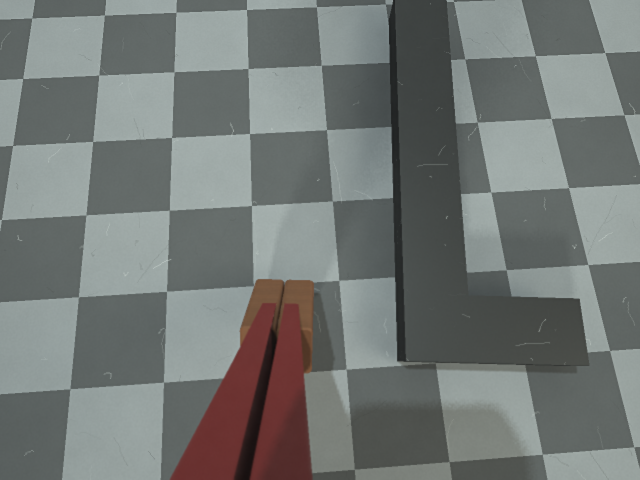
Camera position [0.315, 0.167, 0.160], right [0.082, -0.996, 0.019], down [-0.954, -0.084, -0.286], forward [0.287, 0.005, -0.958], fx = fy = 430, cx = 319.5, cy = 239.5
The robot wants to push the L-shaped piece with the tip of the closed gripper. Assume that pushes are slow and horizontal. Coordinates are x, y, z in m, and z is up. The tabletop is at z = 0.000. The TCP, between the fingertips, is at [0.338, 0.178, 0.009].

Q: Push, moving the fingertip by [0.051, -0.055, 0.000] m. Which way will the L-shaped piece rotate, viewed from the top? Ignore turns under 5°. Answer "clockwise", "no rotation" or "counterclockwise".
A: no rotation
